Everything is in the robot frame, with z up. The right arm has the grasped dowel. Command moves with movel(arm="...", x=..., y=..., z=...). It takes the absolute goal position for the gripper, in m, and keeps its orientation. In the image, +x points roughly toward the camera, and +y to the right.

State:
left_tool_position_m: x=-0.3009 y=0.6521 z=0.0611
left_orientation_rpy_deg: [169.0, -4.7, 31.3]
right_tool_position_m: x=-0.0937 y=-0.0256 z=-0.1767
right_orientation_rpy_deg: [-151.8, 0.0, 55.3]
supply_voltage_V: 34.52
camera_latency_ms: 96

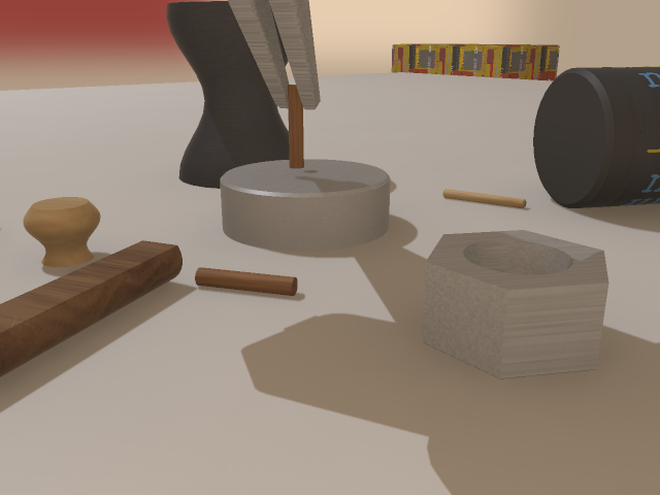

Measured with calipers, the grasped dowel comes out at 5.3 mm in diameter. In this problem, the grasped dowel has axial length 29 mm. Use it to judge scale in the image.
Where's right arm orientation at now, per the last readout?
[-151.8, 0.0, 55.3]

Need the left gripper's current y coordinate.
0.6521
